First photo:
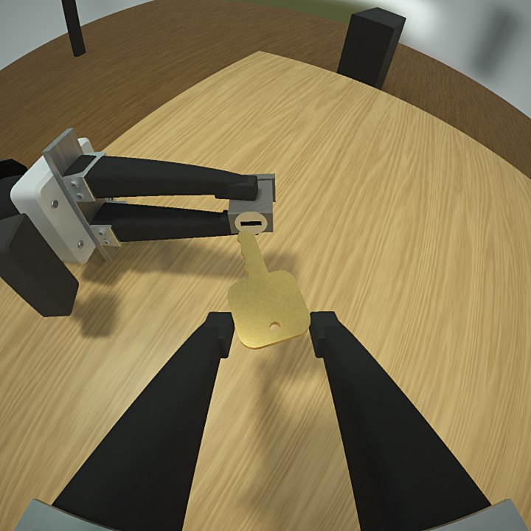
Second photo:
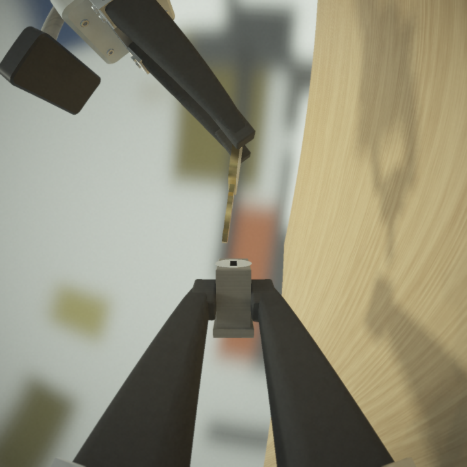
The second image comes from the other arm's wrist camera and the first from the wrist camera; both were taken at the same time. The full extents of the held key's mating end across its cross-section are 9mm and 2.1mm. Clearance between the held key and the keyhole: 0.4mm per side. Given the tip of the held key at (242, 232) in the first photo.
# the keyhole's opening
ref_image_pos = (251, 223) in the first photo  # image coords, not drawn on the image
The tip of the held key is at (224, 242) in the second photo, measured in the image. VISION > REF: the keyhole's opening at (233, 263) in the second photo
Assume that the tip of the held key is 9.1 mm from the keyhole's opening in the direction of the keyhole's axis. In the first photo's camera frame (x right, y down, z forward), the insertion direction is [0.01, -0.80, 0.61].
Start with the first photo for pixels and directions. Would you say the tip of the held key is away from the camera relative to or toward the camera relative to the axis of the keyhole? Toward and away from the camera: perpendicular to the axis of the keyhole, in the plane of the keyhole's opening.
Toward
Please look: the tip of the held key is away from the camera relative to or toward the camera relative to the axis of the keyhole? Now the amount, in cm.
Toward, 0.3 cm
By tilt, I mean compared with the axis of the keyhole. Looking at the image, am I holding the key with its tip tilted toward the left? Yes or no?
Yes
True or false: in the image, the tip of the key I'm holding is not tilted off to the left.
False
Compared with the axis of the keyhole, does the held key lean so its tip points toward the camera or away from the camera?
Toward
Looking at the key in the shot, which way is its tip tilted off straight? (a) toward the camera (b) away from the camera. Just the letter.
a
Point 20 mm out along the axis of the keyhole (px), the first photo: (249, 257)
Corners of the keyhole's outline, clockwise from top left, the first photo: (240, 221), (261, 221), (261, 225), (240, 225)
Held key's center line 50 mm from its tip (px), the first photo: (279, 340)
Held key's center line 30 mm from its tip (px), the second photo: (234, 173)
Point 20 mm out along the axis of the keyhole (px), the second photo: (233, 214)
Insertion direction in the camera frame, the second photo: [0.00, 0.99, 0.11]
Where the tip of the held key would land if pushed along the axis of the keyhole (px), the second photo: (224, 265)
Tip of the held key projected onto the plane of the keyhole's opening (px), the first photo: (243, 218)
